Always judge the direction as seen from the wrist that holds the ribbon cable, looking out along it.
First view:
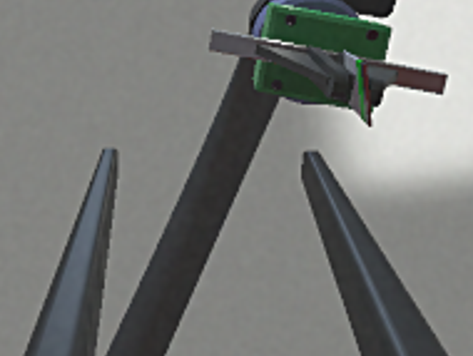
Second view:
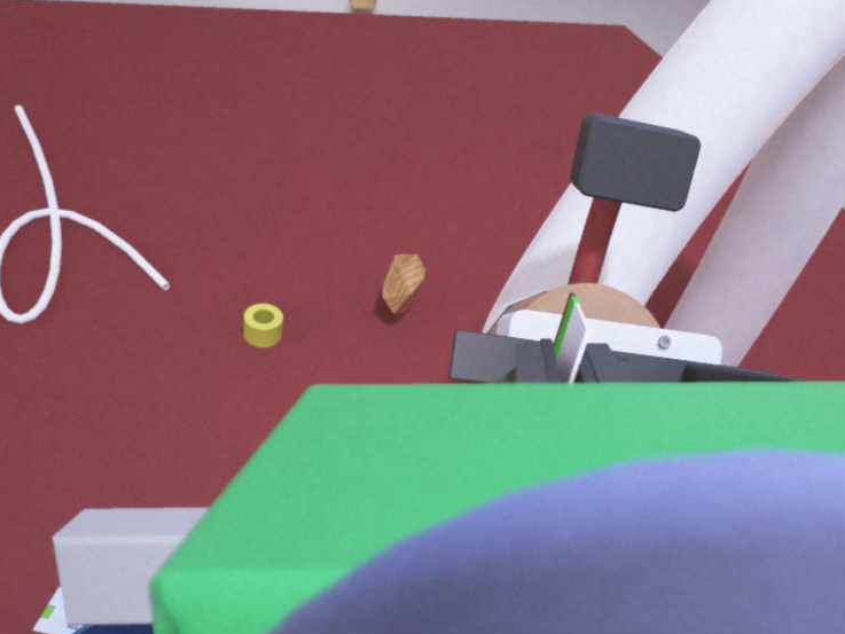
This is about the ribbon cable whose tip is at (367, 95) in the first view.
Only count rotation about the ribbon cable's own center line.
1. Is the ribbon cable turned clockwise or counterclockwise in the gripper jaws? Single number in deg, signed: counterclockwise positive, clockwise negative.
-17
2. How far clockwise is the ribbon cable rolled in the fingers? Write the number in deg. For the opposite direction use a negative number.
17
